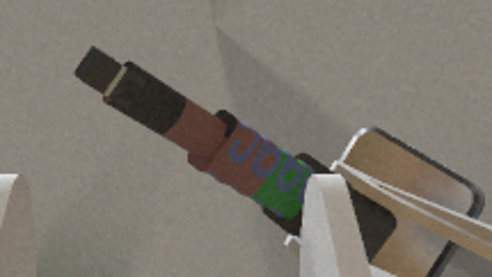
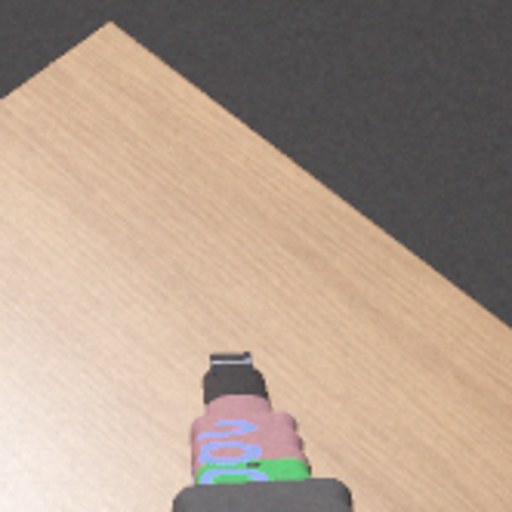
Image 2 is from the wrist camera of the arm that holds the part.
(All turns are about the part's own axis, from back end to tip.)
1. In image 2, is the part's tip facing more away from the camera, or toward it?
away
